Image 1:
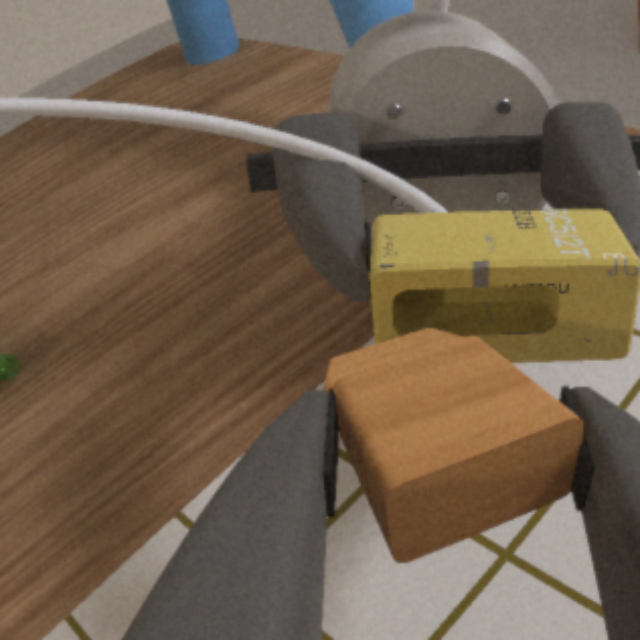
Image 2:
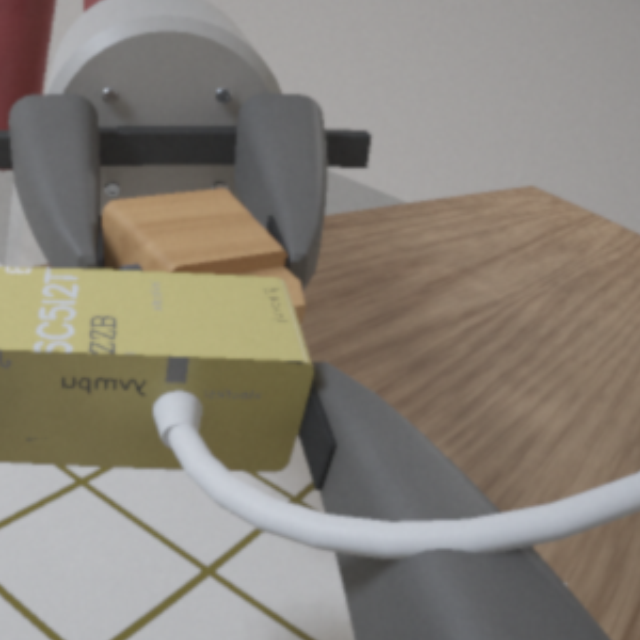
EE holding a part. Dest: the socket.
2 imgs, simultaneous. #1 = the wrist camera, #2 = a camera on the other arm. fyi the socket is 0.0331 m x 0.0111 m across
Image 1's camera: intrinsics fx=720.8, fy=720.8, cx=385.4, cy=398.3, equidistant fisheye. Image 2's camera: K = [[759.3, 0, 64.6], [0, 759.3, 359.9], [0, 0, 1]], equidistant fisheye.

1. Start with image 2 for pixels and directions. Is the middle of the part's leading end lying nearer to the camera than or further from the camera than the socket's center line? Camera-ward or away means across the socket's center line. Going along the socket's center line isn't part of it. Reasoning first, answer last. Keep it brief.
Image 2: leading end at (260, 323), socket at (170, 320)
Image 1: leading end at (383, 353), socket at (476, 311)
Let g be the gap along the axis, d the offset away from image 2's camera, and s the offset to the right in image 2
s ≈ 16.8 mm
In image 2 it looks -2.1 mm out along the axis: 0.57 g - 0.81 d + 0.09 s = -2.1
In image 1 it looks 4.6 mm out along the axis: 0.53 g + 0.77 d - 0.35 s = 4.6
Solving: g = 6.6 mm, d = 9.1 mm
So: Further
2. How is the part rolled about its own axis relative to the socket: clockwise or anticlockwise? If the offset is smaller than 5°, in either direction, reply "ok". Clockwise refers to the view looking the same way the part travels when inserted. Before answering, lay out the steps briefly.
Across its leading end, its midline runs from (212, 332) to (304, 314)
Matched to the socket, that would run from (212, 334) to (304, 313)
So it's rolled about 2° anticlockwise
So: ok
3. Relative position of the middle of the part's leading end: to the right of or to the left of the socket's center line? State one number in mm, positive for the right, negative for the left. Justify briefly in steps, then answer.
Leading end at (260, 323), socket at (170, 320)
Gap along the axis ≈ 6.7 mm
Pushed straight in, it lands at (265, 343)
Its miss has a component of 89.8 px to the right
Scale that way ≈ 5.34 px/mm
Offset = 89.8 / 5.34 = 16.8 mm
So: 16.8
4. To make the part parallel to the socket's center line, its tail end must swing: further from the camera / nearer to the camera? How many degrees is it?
6° further
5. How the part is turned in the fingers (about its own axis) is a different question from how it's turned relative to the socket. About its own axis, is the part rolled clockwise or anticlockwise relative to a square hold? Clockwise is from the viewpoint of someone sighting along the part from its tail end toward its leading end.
Anticlockwise
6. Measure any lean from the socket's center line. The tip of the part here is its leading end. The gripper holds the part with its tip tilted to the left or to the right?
The tip is tilted to the right.
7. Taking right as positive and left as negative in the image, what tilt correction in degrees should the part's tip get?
-23°
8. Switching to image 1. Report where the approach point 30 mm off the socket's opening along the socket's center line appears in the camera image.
(493, 406)
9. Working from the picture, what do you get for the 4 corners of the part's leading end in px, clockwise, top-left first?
(328, 359), (433, 326), (434, 348), (332, 381)
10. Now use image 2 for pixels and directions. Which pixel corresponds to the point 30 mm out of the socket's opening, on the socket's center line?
(162, 241)
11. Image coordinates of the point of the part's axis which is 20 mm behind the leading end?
(211, 272)
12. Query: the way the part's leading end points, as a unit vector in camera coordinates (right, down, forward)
[0.34, 0.58, -0.74]
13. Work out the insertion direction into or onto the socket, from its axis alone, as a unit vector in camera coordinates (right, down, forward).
[-0.06, 0.61, -0.79]
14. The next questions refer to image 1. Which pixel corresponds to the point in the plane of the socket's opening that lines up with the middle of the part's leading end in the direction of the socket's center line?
(383, 334)
